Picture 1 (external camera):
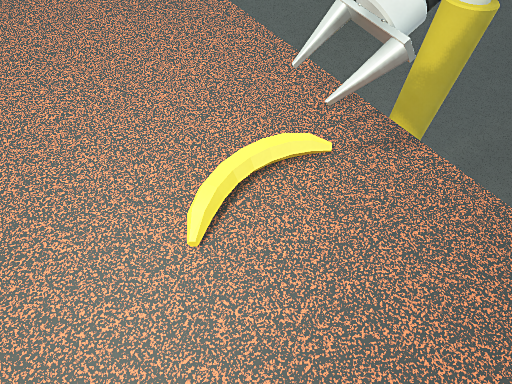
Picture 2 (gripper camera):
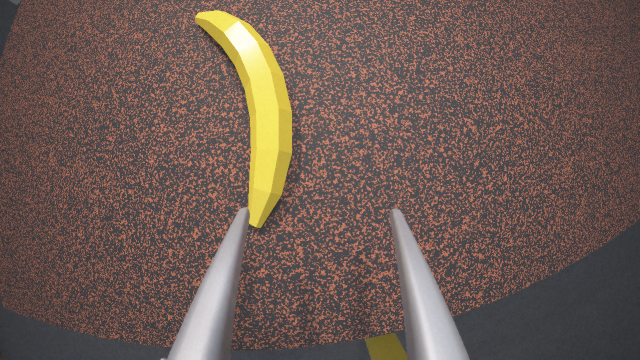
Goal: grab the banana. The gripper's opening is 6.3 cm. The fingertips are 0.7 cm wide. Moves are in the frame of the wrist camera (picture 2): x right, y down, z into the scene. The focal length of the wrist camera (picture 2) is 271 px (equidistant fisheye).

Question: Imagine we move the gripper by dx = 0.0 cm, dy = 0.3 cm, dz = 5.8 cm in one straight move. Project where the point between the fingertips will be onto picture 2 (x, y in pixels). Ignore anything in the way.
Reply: (319, 206)

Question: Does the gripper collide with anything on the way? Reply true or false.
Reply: true
